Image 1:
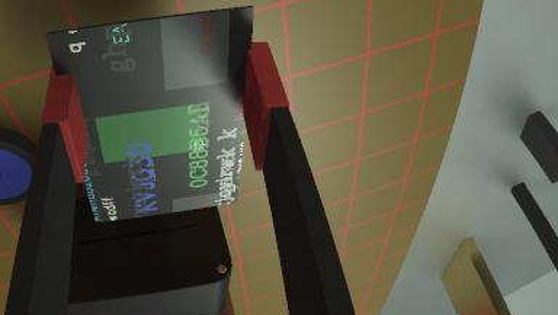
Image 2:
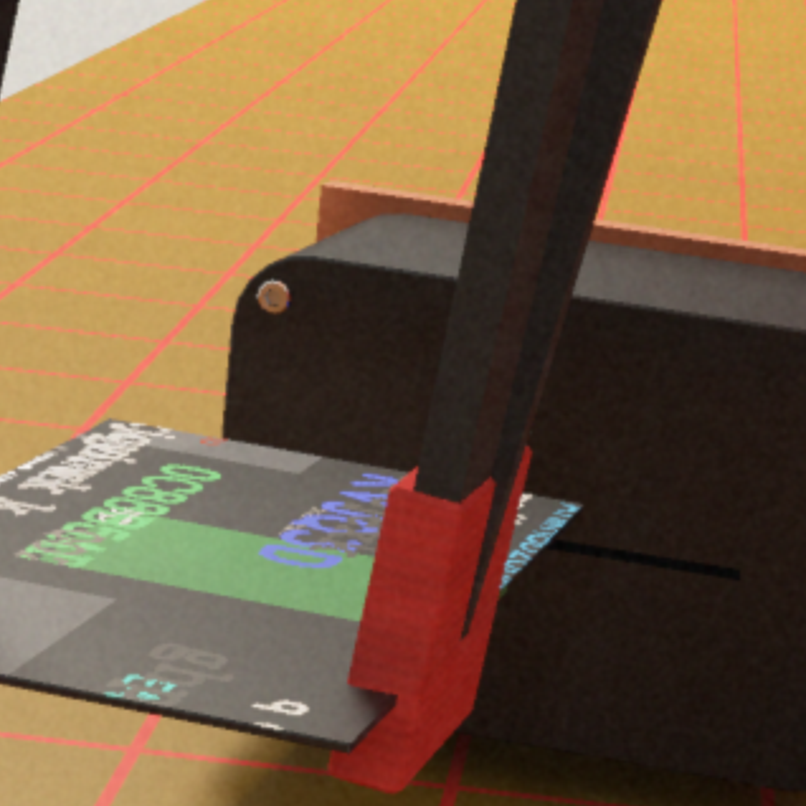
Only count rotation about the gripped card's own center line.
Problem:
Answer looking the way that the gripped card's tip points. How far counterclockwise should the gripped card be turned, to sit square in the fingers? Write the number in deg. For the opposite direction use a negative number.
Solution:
-6

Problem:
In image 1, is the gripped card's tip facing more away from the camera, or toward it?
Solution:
Away

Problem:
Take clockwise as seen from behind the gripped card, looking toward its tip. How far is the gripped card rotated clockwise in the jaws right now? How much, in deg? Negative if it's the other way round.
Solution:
-6

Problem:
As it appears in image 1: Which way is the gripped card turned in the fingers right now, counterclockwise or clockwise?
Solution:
Counterclockwise

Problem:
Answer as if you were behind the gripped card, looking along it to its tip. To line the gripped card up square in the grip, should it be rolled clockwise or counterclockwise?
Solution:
Clockwise
